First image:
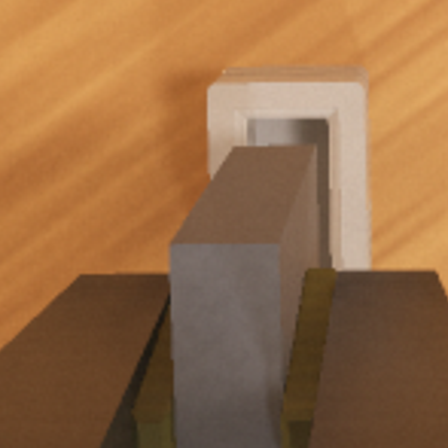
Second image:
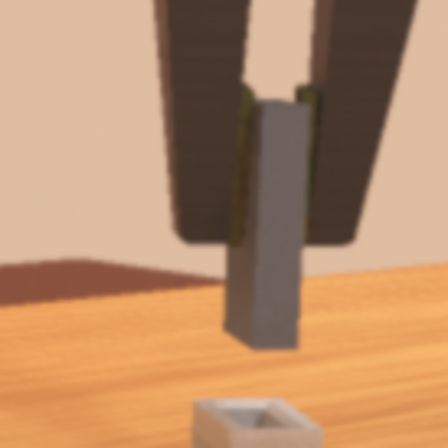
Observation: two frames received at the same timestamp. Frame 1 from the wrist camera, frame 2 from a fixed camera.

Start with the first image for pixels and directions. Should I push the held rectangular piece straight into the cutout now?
Yes. It's lined up and straight, so push it straight in.

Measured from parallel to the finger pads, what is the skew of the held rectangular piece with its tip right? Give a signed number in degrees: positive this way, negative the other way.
0

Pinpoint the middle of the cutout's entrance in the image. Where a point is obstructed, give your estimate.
(289, 227)

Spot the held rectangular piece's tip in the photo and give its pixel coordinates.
(278, 258)

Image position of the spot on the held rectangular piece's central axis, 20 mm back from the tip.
(251, 331)

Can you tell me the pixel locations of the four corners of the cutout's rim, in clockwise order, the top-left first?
(244, 119), (327, 118), (332, 333), (251, 334)

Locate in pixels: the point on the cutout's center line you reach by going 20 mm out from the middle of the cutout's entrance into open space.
(266, 290)

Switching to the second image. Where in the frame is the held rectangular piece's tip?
(259, 340)

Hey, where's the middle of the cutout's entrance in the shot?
(256, 413)

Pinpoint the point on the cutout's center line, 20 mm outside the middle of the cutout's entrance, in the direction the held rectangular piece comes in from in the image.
(262, 270)

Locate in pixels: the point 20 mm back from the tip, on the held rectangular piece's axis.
(266, 195)

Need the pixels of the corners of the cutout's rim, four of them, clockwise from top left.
(217, 401), (264, 402), (297, 426), (247, 426)

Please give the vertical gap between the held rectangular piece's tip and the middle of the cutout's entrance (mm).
10

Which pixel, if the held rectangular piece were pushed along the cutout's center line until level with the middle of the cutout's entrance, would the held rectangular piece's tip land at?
(256, 413)

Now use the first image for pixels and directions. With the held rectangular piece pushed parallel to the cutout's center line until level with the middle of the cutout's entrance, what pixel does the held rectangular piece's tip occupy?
(289, 229)
